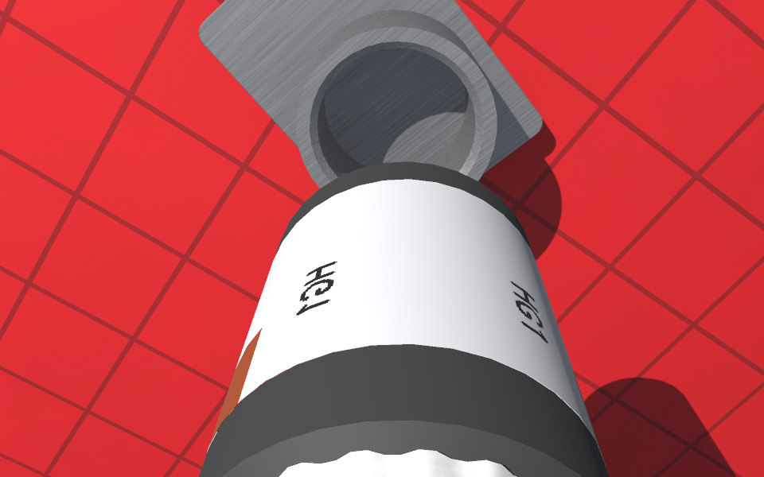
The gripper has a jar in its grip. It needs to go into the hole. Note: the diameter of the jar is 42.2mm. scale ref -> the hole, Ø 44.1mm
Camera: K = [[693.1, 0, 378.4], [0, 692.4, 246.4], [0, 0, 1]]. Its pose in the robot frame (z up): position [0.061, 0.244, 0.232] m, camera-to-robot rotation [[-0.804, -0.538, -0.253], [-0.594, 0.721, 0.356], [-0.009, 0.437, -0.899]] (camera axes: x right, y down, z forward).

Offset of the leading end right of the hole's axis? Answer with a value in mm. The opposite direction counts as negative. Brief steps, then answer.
Leading end at (403, 276), hole at (396, 130)
Gap along the axis ≈ 85.2 mm
Pushed straight in, it lands at (396, 130)
Its miss has a component of 0.4 px right
Scale that way ≈ 3.62 px/mm
Offset = 0.4 / 3.62 = 0.1 mm
Final answer: 0.1

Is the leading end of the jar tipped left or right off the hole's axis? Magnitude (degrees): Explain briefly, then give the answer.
Leading end at (403, 276)
30 mm back along its center line: (403, 395)
If it were straight, that would be at (409, 389)
The difference has a component of 6.3 px left
At about 7.85 px/mm, that's 6.3 / 7.85 = 0.8 mm
Its tail end leans asin(0.8 / 30) = 2° that way, so its leading end points right
Final answer: right, 2 deg

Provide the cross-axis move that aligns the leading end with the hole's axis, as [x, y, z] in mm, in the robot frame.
[0.0, 0.2, 0.0]

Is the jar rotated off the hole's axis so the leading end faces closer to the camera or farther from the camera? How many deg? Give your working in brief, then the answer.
If it were straight, the jar would be seen about 28° from end-on
It's seen about 30° from end-on
Its tail end leans 30 - 28 = 2° farther from the camera, so its leading end points closer to the camera
Final answer: closer, 2 deg

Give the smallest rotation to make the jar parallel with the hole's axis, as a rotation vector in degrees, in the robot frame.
[2, 0, 0]

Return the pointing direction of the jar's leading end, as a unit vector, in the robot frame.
[0.00, -0.04, -1.00]

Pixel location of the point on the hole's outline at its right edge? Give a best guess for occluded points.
(476, 126)

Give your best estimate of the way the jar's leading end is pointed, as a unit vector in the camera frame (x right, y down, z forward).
[0.03, -0.47, 0.88]

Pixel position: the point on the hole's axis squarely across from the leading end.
(403, 277)

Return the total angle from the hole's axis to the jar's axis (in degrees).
2 deg
